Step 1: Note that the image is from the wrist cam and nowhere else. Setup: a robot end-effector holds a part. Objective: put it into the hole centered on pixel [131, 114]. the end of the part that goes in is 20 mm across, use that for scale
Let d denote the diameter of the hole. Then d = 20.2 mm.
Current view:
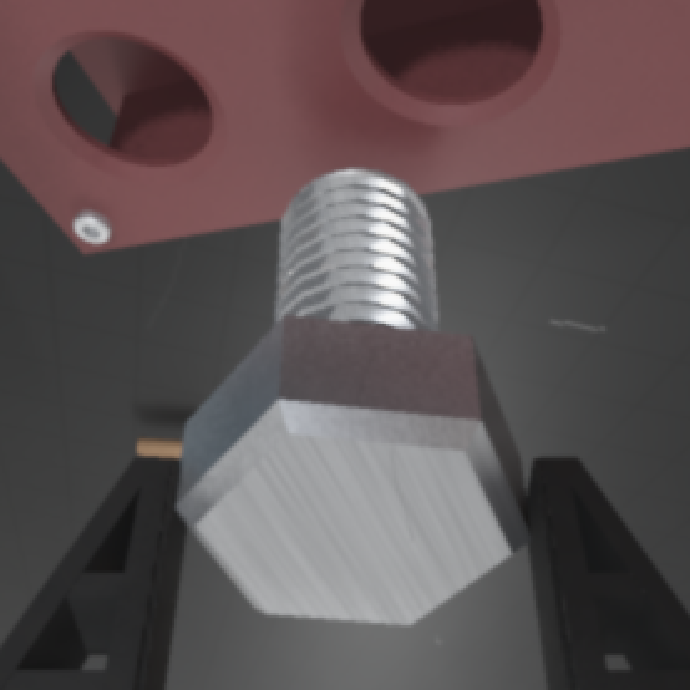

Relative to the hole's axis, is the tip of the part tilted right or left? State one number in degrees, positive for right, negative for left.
-3
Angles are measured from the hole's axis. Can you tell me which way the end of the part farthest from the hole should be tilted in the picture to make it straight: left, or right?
Left
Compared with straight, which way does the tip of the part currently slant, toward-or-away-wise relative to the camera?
Away from the camera
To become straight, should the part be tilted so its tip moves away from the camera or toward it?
It should be tilted so its tip moves toward the camera.
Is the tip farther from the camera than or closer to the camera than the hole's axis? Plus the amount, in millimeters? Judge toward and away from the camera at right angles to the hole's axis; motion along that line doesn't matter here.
farther, 2.5 mm
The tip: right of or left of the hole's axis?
right
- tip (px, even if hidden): [356, 233]
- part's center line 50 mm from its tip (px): [356, 527]
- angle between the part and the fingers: 0°
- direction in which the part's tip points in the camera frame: [0.00, -0.77, 0.64]
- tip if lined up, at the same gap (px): [119, 153]
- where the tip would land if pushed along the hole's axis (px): [362, 194]
